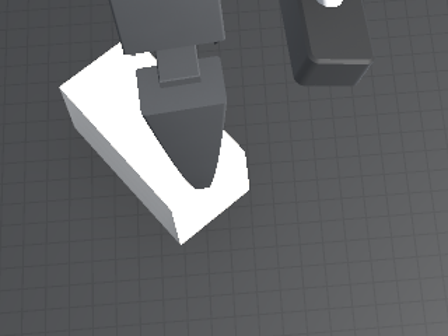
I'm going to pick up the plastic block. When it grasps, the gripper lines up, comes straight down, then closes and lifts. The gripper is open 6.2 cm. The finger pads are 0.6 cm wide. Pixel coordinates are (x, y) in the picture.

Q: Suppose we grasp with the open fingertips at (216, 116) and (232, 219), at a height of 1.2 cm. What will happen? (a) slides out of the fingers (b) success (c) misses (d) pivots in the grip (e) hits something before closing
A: a
